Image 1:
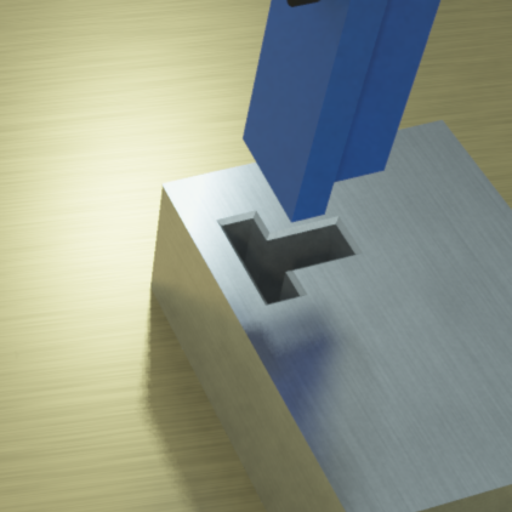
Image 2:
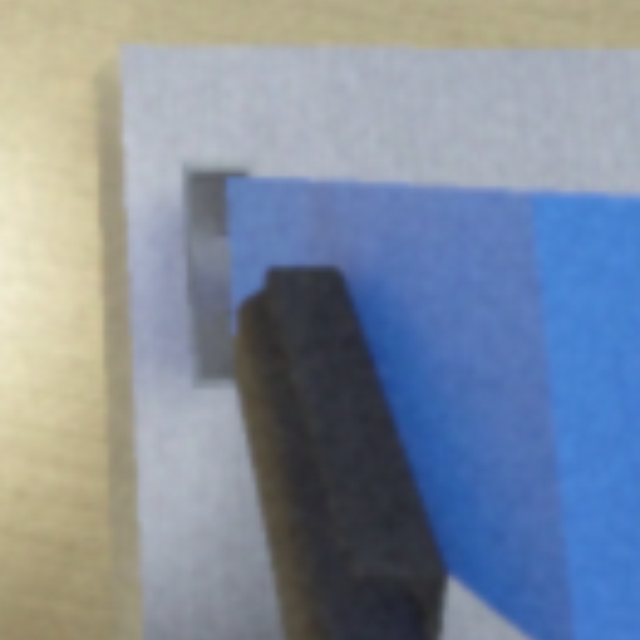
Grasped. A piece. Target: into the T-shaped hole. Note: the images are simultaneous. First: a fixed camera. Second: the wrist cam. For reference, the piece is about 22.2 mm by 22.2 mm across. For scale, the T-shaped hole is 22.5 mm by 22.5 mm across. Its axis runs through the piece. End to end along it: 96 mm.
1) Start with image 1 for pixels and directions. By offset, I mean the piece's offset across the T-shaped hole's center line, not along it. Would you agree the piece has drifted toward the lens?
Yes
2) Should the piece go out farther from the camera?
Yes
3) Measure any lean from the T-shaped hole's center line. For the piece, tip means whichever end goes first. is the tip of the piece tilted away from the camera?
yes
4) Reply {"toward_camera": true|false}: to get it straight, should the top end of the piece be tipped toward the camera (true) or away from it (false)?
{"toward_camera": false}
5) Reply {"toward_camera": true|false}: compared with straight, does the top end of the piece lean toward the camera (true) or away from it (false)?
{"toward_camera": true}
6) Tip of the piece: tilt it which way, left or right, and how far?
2° to the right
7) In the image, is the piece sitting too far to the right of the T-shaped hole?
Yes
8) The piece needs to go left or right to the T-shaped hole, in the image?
Left
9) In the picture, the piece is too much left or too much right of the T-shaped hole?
Too much right
